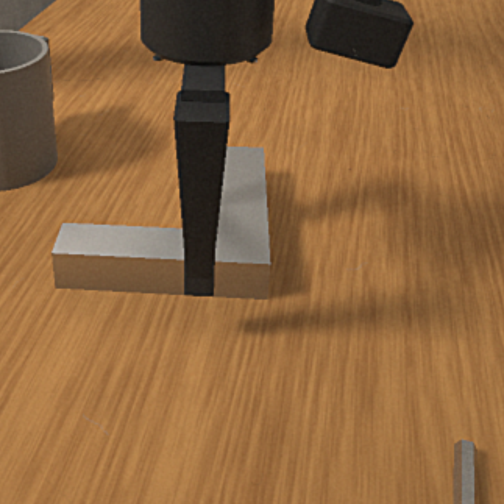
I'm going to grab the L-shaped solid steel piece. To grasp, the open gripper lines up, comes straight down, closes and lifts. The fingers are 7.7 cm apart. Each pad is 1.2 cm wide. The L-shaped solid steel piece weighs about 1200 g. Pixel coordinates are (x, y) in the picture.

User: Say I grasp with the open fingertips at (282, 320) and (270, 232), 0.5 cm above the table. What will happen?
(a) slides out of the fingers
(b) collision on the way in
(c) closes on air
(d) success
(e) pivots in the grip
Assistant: b
